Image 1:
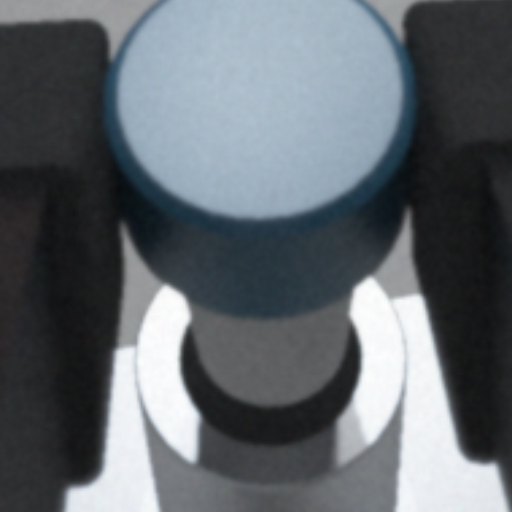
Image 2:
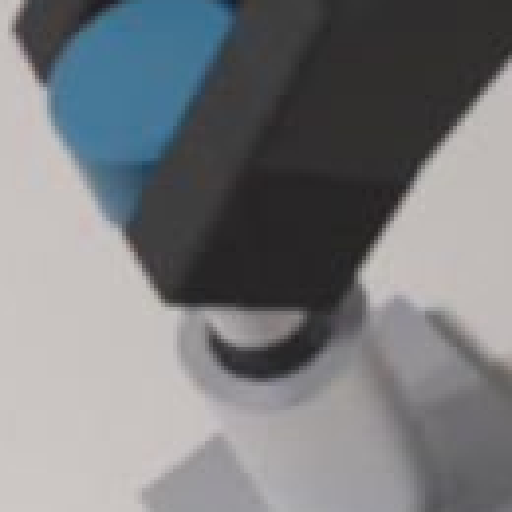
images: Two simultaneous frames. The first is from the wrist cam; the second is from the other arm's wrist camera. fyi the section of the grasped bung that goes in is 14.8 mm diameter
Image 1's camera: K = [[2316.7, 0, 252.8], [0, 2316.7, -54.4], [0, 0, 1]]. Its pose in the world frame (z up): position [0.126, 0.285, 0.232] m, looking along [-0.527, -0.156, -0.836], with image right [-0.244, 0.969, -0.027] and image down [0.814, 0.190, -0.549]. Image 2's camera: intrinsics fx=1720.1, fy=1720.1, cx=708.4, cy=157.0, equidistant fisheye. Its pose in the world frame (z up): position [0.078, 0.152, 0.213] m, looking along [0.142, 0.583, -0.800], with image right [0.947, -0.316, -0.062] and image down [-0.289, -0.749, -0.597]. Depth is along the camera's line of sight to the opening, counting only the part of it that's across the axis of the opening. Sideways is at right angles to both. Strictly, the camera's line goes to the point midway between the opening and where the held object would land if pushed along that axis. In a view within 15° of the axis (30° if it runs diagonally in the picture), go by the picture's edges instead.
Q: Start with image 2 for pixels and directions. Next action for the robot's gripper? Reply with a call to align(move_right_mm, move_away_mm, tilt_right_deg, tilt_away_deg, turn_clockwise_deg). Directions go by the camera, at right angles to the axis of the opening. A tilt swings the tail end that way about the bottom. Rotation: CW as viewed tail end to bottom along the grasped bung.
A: align(0.0, -0.2, 0, 0, 0)
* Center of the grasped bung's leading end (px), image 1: [271, 335]
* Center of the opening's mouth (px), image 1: [270, 357]
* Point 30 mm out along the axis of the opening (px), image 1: [262, 188]
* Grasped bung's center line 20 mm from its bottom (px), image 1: [266, 224]
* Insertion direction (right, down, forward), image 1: [0.03, 0.55, 0.84]
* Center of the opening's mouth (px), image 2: [270, 322]
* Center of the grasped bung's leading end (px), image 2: [259, 300]
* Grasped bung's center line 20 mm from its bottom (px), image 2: [207, 194]
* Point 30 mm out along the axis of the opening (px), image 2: [190, 162]
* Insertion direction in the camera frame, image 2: [0.06, 0.60, 0.80]
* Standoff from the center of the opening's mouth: 4.4 mm
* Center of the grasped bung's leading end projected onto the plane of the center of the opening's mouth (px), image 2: [270, 320]
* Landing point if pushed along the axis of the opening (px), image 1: [272, 357]
